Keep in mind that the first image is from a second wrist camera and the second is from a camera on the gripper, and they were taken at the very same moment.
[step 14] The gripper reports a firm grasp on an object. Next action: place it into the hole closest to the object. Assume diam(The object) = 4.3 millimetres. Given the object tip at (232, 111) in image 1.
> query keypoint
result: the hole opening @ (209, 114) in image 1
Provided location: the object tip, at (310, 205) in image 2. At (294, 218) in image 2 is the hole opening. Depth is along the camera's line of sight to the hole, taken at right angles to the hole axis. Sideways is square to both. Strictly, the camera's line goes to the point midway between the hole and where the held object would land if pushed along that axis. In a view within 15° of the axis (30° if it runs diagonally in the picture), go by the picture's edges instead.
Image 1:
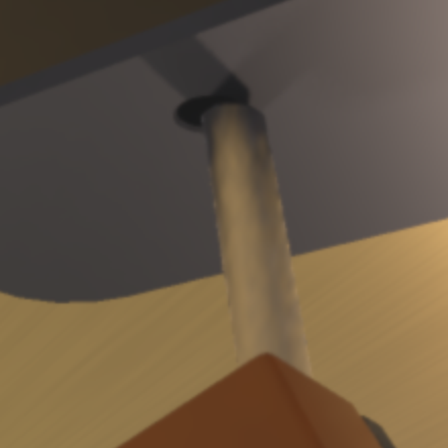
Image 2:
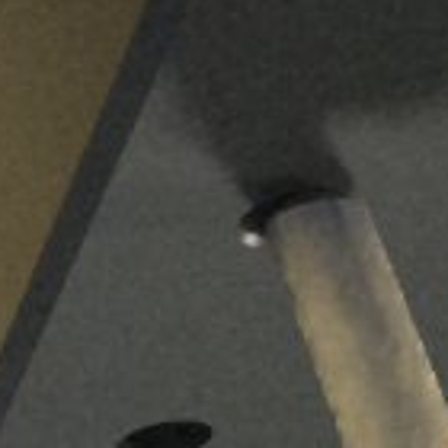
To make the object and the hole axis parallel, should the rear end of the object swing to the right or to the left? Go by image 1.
right
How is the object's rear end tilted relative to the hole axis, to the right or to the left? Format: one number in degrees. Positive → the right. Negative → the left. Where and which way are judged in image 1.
-5
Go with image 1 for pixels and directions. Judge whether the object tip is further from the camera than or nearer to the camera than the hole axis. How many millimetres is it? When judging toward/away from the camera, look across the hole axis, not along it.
nearer, 1 mm
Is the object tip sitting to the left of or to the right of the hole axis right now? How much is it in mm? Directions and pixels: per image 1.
right, 2 mm
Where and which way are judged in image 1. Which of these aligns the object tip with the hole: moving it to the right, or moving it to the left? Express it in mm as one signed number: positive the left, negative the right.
2
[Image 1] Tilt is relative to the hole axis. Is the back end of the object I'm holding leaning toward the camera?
No.
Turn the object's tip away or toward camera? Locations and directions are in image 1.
away
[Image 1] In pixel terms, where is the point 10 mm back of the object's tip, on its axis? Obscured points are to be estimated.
(252, 237)
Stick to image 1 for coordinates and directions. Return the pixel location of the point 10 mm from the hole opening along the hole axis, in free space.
(239, 234)
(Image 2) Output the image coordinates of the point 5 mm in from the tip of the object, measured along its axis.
(352, 315)
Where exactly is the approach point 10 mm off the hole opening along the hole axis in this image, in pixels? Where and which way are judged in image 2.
(383, 435)
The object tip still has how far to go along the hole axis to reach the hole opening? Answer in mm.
0 mm
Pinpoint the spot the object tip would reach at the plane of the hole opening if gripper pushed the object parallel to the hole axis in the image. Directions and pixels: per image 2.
(307, 199)
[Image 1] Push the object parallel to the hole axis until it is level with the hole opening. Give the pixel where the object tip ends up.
(231, 108)
